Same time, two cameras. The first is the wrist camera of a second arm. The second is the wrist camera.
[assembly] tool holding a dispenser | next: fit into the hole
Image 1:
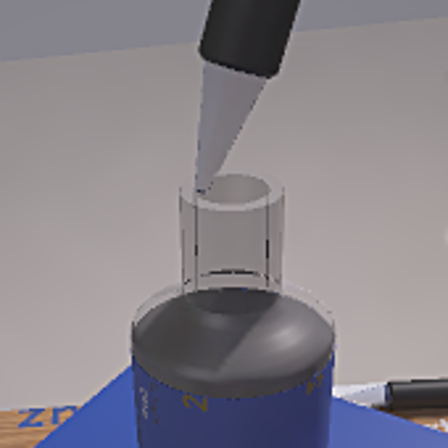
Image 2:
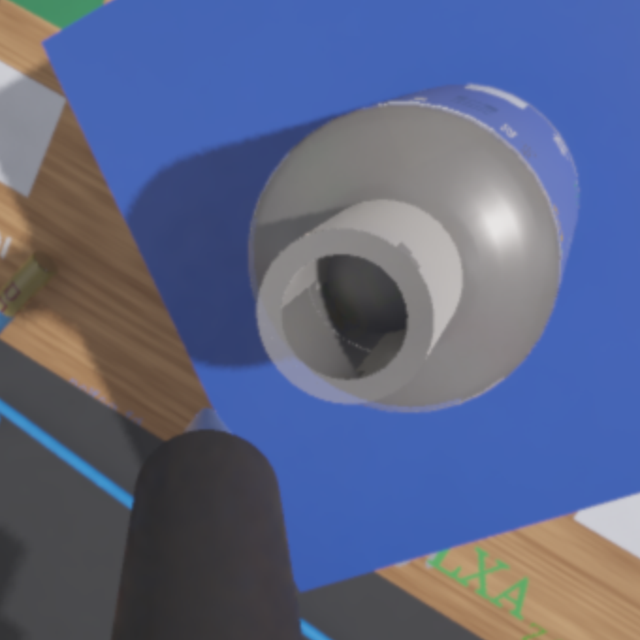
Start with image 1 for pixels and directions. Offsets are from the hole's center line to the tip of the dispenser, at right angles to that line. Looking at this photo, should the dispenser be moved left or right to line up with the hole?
It should be moved right.
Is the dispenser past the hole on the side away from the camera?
No
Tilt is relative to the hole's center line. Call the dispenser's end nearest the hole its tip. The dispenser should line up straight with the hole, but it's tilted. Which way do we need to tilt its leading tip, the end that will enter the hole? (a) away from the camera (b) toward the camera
a
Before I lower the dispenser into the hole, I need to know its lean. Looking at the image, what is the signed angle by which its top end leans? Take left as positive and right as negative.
-17°
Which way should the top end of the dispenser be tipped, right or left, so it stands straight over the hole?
It should be tipped left.
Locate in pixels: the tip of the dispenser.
[200, 191]
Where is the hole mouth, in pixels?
[231, 188]
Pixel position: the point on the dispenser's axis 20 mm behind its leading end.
[231, 85]
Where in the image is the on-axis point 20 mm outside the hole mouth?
[231, 94]
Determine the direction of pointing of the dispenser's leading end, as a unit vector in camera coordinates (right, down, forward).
[-0.26, 0.90, 0.35]
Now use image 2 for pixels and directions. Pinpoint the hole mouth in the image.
[343, 317]
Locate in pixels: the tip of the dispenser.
[207, 417]
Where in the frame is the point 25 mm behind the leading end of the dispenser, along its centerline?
[207, 501]
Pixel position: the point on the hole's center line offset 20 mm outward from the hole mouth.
[298, 362]
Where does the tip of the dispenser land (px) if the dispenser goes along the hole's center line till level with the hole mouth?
[227, 398]
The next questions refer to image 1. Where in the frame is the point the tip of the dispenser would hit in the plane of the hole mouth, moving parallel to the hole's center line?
[201, 227]
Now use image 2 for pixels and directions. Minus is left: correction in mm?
15 mm
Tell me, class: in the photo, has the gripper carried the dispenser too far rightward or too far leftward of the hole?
It has carried it too far leftward.
